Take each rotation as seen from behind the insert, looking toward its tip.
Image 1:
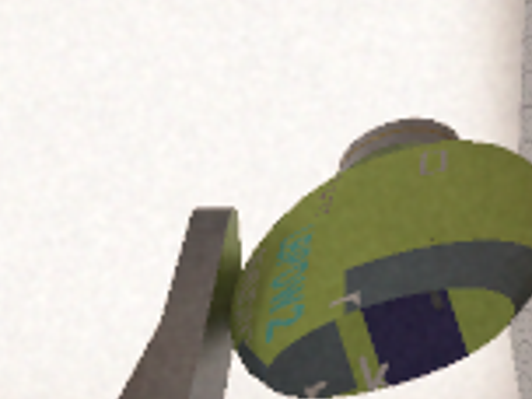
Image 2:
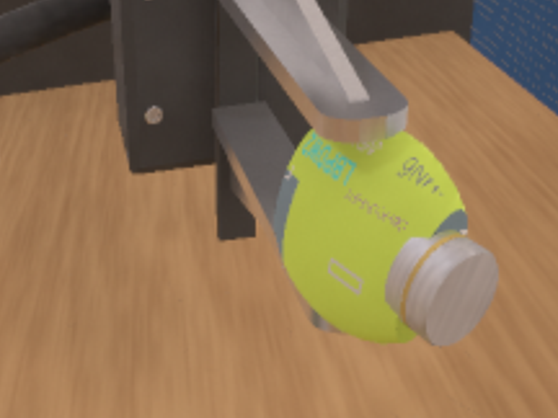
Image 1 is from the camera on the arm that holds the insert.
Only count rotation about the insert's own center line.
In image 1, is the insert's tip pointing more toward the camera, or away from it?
Away

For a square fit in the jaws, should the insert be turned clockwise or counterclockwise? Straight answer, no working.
Clockwise
